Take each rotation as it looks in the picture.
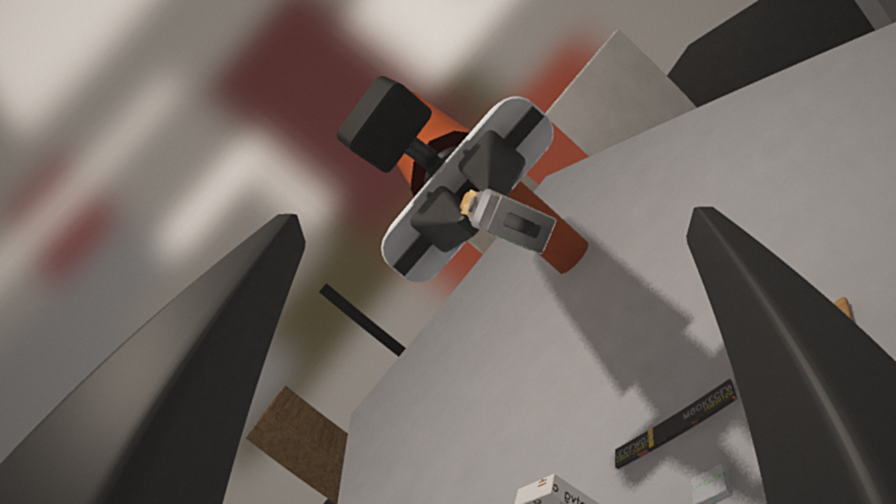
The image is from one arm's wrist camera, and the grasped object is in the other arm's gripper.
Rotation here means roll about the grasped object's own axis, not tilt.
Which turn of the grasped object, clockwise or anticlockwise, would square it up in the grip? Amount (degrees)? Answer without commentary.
Clockwise, 18 deg
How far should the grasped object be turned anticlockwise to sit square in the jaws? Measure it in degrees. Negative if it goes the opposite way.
-18
